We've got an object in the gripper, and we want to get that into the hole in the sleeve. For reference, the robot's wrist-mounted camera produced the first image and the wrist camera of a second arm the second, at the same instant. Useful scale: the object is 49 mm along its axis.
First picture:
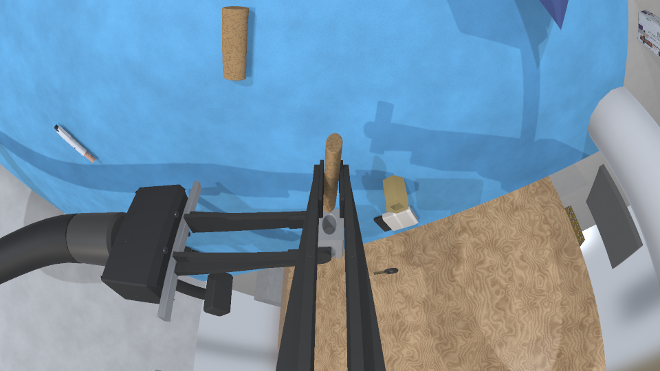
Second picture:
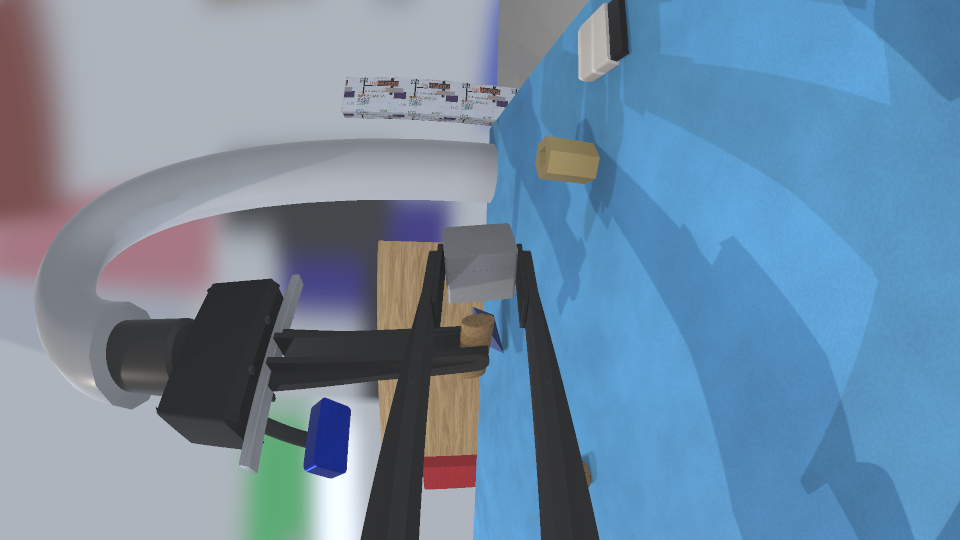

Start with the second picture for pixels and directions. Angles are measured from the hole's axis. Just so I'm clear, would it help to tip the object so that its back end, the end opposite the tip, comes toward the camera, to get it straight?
Yes

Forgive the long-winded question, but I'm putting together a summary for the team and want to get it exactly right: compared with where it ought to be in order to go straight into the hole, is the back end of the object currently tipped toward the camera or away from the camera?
Away

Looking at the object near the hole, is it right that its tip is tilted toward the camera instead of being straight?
Yes

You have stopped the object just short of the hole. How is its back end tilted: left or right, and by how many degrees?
Left, 5°

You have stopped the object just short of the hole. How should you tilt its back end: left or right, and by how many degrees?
Right, 5°
